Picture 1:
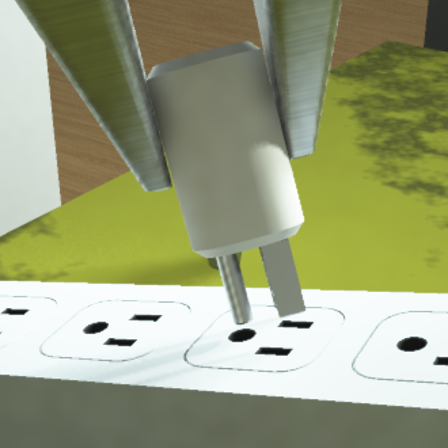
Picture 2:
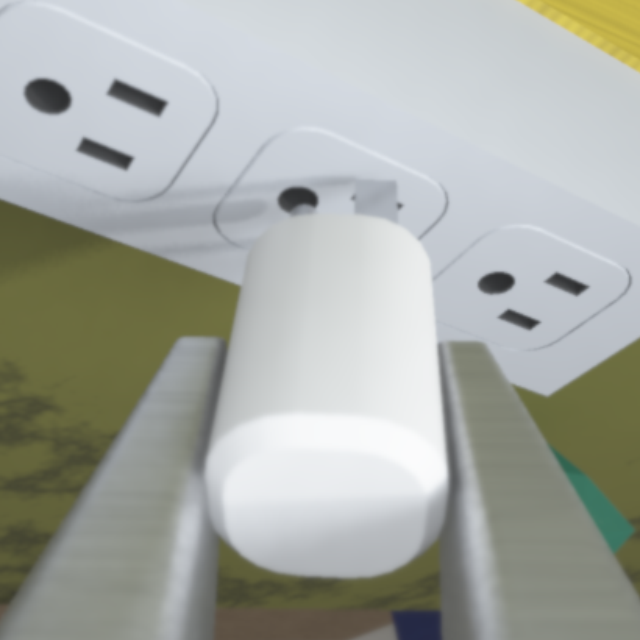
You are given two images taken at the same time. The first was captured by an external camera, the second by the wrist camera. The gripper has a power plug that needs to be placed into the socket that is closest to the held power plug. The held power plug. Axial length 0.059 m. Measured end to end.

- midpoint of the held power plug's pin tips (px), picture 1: [268, 316]
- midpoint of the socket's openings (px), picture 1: [264, 336]
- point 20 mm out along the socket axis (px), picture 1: [249, 257]
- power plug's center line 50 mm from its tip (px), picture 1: [212, 98]
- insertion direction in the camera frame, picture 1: [0.18, 0.85, 0.49]
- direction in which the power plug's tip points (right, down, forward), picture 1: [0.25, 0.94, 0.25]
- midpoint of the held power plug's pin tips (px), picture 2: [341, 217]
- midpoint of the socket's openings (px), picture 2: [329, 213]
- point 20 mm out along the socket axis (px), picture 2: [330, 312]
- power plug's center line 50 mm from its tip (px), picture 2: [328, 451]
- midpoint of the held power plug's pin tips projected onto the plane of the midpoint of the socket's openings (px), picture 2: [341, 201]
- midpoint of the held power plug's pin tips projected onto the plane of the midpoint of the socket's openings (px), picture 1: [271, 329]
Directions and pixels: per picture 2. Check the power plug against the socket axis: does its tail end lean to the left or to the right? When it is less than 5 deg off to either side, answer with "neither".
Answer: neither
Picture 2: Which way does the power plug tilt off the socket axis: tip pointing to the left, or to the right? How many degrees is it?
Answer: right, 3 deg
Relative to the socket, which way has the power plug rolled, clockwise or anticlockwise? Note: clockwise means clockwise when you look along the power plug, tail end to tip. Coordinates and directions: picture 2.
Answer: anticlockwise
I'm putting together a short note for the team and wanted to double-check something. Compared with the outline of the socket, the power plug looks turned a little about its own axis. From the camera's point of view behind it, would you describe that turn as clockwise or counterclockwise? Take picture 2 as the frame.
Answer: Counterclockwise
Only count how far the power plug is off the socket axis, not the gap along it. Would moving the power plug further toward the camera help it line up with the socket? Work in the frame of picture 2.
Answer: No
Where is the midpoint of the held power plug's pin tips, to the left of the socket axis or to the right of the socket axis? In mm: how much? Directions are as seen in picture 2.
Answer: right, 2.0 mm
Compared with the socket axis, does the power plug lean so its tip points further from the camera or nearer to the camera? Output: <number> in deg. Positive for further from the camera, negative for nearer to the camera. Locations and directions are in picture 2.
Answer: 15
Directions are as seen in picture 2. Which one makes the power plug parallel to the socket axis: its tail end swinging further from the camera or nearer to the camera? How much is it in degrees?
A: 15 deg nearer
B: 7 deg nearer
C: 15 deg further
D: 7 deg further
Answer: C
